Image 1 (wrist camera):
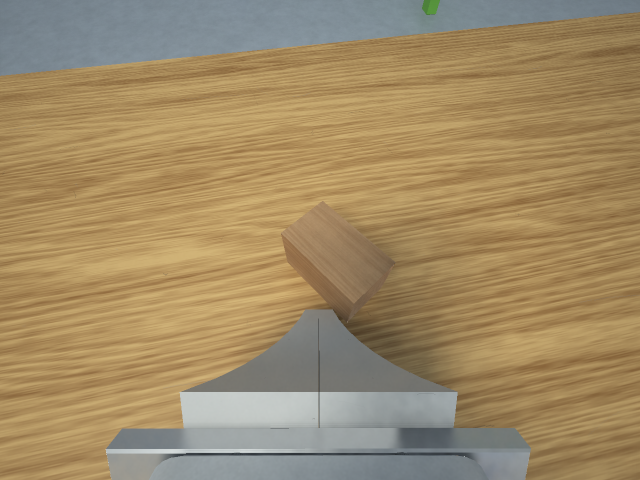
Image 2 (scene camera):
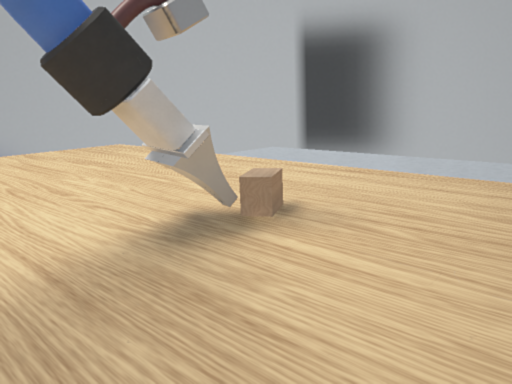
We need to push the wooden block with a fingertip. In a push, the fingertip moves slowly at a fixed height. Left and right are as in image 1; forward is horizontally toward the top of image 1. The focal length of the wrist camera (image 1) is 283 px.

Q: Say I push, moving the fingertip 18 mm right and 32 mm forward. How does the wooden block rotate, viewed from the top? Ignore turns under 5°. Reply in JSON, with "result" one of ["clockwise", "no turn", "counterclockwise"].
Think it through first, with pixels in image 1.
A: The push goes from (318, 319) to (352, 261).
In image 1, it goes mostly up.
The center of mass is at (334, 262). Projected to the push's height, it's at (334, 267).
The push's line passes right of the center of mass.
Pushing up, right of the center of mass, turns it counterclockwise.
Answer: {"result": "counterclockwise"}

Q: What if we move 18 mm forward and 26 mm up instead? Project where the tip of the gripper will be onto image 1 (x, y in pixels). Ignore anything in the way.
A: (319, 265)

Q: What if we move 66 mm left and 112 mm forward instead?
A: (222, 153)

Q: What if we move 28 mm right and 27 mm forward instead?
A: (370, 269)

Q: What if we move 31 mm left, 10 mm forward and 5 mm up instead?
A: (256, 296)

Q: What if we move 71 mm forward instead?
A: (319, 202)
